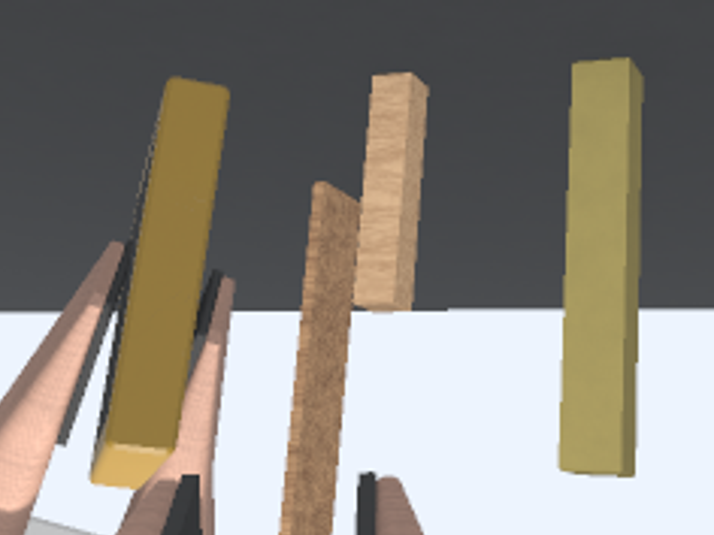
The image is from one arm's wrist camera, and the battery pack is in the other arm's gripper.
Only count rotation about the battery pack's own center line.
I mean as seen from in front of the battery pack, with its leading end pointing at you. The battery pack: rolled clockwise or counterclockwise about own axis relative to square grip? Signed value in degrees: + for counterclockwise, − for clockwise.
9
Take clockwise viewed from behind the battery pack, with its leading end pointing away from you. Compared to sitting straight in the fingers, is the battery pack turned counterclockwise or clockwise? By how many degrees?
9 deg clockwise
